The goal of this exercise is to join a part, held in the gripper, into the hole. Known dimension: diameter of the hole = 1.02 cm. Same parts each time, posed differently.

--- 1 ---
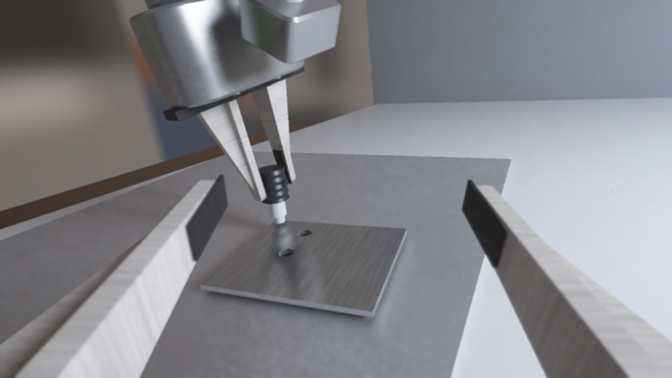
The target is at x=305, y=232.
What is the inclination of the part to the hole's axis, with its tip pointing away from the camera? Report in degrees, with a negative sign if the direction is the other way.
0
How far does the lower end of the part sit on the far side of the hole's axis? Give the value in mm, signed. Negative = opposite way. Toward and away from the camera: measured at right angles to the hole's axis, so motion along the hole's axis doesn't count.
24.1
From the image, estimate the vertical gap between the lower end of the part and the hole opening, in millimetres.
2.2

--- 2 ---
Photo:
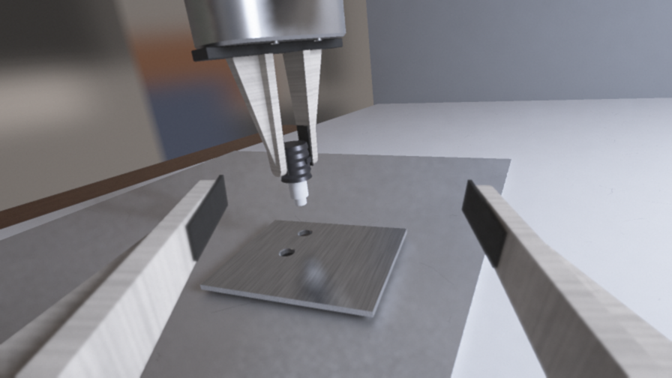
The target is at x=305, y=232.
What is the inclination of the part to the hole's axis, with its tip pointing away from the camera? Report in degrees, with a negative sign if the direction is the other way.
0
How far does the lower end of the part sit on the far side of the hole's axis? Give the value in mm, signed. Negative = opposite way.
0.0
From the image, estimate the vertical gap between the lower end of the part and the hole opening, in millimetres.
23.7
